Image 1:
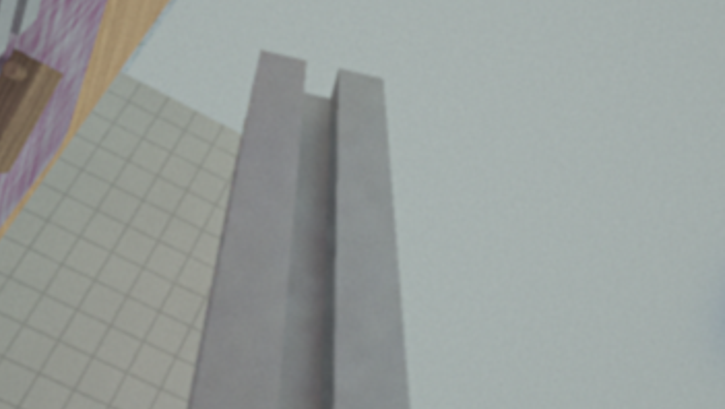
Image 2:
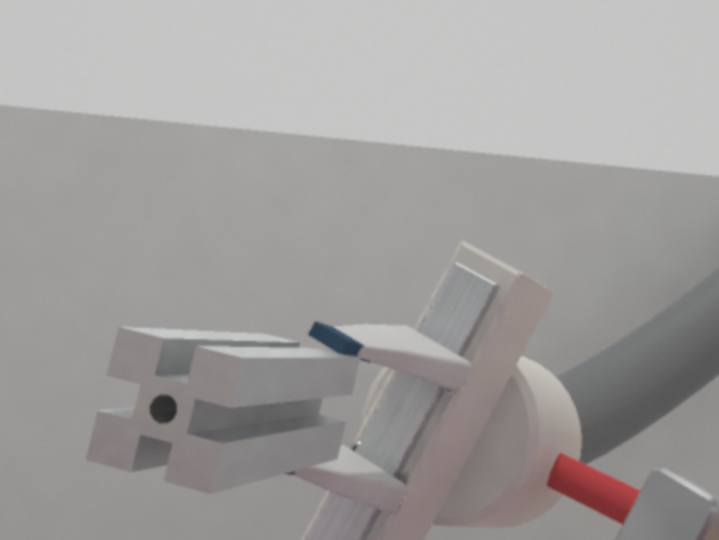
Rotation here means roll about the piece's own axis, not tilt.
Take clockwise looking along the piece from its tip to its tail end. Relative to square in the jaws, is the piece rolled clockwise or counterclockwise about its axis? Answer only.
Counterclockwise

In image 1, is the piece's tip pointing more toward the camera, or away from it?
Away
